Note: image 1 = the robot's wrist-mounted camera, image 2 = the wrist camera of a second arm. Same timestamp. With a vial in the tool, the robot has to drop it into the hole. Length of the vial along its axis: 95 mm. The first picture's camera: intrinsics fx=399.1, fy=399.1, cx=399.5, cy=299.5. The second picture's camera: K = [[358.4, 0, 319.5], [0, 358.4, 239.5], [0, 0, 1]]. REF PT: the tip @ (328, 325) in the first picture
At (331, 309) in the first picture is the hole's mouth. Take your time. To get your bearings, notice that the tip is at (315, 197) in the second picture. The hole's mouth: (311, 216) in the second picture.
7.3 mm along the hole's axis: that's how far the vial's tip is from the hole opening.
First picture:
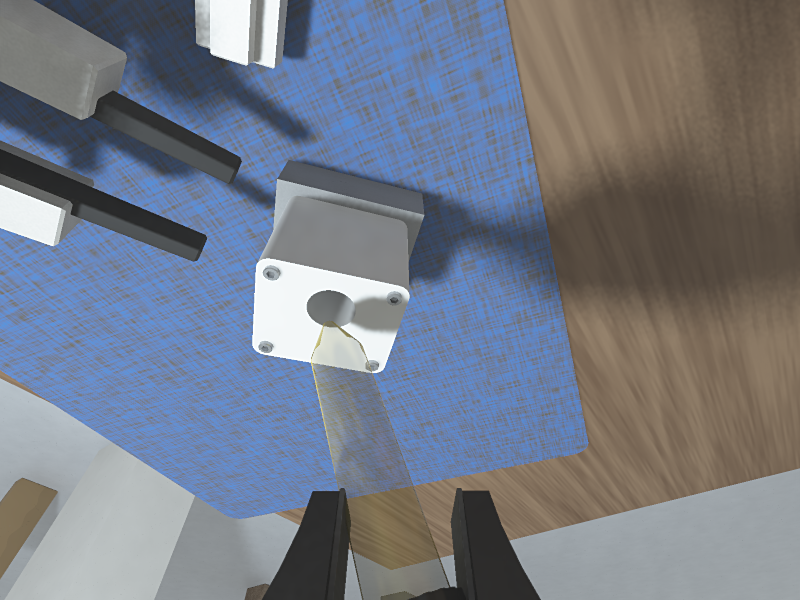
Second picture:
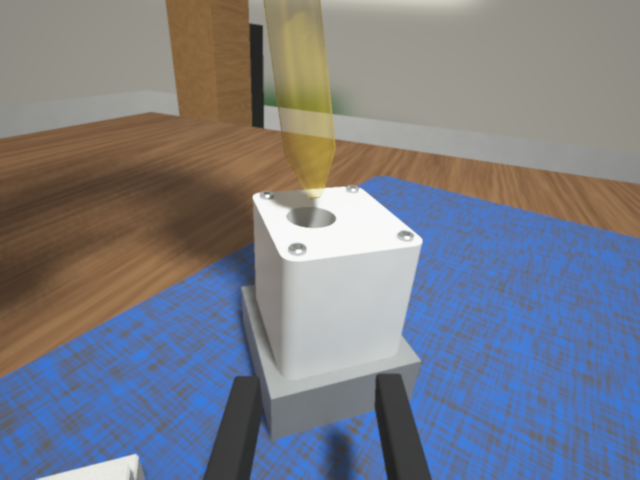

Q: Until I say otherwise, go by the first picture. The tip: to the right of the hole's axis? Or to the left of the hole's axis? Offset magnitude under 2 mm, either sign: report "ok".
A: ok
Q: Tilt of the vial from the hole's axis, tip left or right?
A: Left
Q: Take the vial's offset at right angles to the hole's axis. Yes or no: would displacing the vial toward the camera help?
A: Yes
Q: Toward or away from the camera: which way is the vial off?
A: Away from the camera
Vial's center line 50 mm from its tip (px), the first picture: (363, 444)
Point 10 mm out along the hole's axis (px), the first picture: (327, 327)
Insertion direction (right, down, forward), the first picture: [0.00, -0.63, 0.78]
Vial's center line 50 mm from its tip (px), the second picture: (297, 45)
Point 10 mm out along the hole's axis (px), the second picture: (312, 191)
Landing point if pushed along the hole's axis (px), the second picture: (314, 216)
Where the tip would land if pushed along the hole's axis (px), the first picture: (331, 312)
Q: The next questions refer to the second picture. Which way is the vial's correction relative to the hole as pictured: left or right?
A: Left
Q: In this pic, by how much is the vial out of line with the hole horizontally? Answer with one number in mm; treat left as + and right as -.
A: -1 mm
